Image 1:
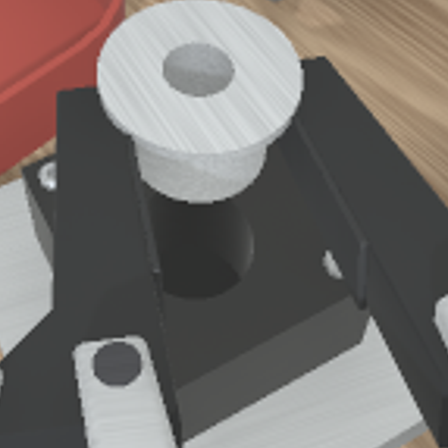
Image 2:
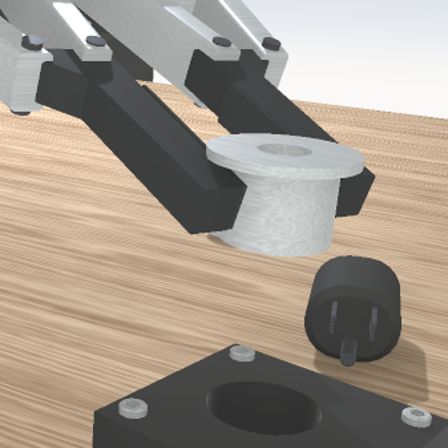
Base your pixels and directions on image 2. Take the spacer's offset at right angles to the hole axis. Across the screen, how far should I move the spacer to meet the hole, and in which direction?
2 mm to the right
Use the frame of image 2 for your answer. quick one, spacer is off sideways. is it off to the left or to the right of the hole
to the left
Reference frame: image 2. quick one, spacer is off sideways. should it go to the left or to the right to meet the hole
to the right
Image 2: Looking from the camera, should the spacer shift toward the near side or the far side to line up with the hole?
Near side
